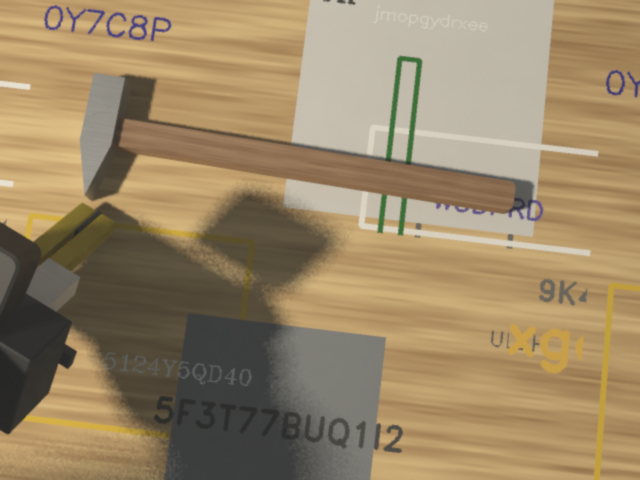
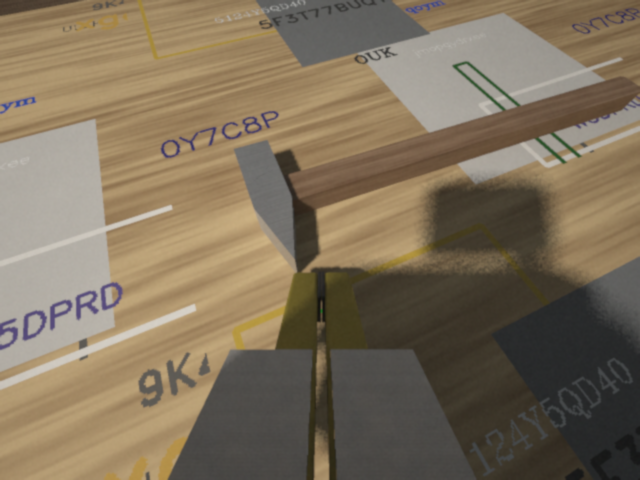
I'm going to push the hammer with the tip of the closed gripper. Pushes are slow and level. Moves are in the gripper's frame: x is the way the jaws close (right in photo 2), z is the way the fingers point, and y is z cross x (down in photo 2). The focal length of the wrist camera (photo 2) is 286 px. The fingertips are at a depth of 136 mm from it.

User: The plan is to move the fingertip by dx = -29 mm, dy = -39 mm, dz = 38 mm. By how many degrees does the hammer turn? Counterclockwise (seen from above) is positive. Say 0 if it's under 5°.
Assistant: -27
